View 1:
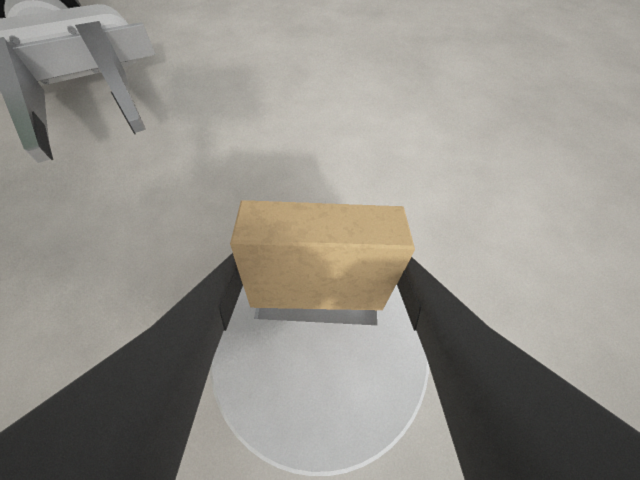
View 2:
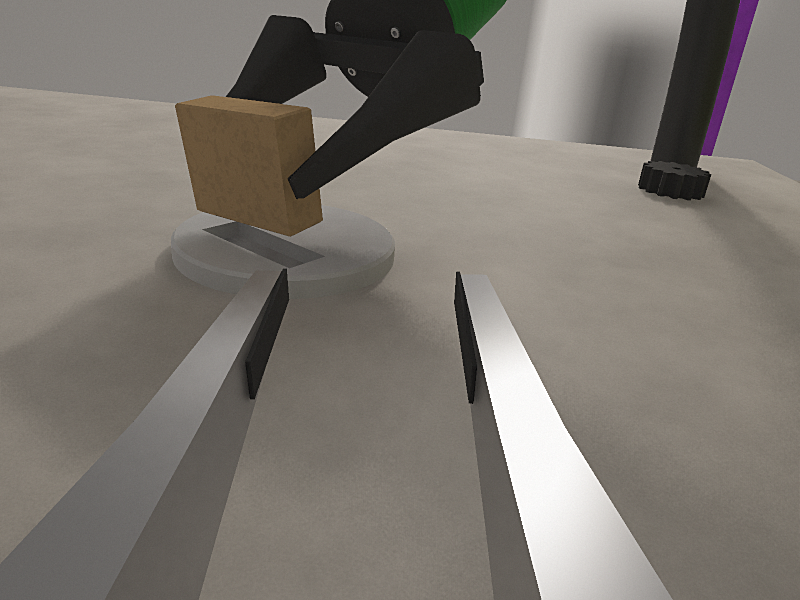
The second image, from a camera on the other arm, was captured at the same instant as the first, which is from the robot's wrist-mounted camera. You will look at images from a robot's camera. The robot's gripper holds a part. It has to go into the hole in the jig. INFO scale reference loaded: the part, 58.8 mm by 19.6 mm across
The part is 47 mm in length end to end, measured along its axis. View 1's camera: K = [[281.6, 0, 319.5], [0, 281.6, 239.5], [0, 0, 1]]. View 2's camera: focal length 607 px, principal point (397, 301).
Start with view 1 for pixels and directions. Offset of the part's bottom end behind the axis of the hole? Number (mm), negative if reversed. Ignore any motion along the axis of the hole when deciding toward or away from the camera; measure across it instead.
+1.2
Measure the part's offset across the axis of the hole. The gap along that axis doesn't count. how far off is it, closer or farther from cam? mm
farther, 1.2 mm
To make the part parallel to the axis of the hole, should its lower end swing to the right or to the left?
Right
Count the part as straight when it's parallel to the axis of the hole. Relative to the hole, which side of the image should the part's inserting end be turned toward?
Right
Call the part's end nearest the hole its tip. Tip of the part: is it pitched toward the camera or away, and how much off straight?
Toward, 7°
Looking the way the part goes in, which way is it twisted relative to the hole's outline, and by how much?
Counterclockwise, 3°
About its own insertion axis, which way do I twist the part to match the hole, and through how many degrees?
Clockwise, through 3 degrees.
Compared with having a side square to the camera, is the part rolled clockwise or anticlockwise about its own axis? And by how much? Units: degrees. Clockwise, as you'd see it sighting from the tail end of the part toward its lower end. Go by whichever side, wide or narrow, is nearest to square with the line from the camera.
Anticlockwise, 5 deg
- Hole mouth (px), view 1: (316, 301)
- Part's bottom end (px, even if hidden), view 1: (317, 290)
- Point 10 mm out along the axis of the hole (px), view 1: (316, 294)
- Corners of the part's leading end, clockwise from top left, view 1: (258, 272), (375, 275), (380, 309), (252, 306)
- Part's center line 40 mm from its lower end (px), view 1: (322, 235)
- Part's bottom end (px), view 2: (258, 216)
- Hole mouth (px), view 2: (261, 242)
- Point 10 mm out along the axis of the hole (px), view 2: (261, 221)
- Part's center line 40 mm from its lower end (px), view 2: (243, 123)
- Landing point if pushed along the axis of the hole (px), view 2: (258, 242)
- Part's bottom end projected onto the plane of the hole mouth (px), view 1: (317, 299)
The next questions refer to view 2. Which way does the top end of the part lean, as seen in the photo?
Left
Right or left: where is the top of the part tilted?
left
